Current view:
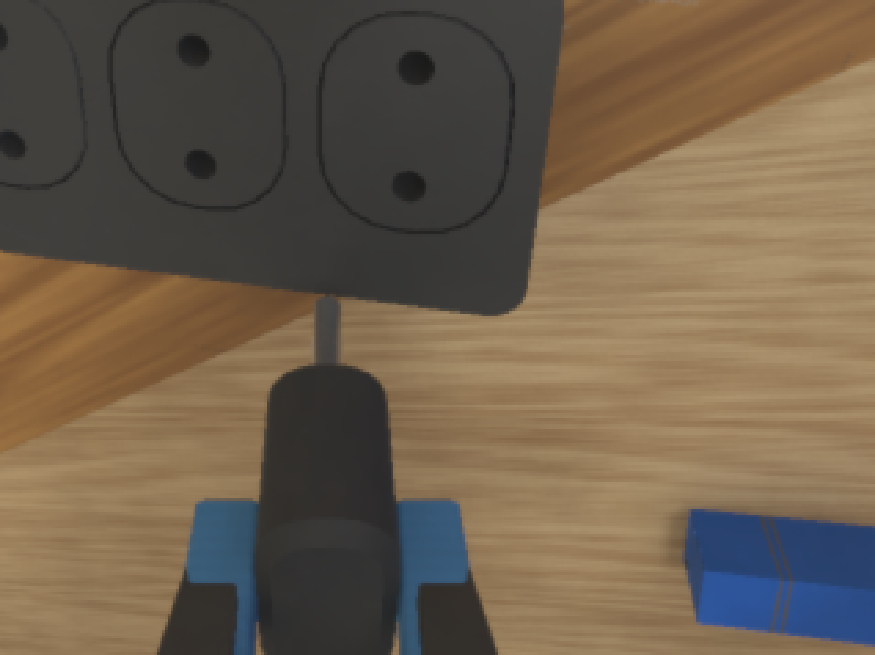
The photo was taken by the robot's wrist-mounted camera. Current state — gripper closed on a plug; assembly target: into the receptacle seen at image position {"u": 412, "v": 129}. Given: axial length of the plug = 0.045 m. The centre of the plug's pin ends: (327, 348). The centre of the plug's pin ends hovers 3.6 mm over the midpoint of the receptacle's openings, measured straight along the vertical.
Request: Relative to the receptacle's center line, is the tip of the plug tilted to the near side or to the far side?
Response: Near side

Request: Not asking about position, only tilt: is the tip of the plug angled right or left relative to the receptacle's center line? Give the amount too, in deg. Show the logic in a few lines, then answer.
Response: Tip at (327, 348)
30 mm back along its center line: (327, 509)
If it were straight, that would be at (280, 492)
The difference has a component of 49.6 px right
At about 7.55 px/mm, that's 49.6 / 7.55 = 6.6 mm
Its back end leans asin(6.6 / 30) = 13° that way, so its tip points left
=> Left, 13°

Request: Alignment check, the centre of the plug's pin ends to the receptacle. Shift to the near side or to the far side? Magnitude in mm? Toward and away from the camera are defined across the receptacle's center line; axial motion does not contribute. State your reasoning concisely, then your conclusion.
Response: Tip at (327, 348), receptacle at (412, 129)
Gap along the axis ≈ 3.6 mm
Pushed straight in, it lands at (331, 335)
Its miss has a component of 219.4 px to the far side
Scale that way ≈ 5.34 px/mm
Offset = 219.4 / 5.34 = 41.1 mm
=> Near side, 41.1 mm

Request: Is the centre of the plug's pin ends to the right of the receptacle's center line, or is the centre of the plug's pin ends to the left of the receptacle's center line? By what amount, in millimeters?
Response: Left, 2.6 mm

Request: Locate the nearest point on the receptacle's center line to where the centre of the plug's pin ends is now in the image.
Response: (409, 139)

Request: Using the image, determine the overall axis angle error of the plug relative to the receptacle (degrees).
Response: 13°
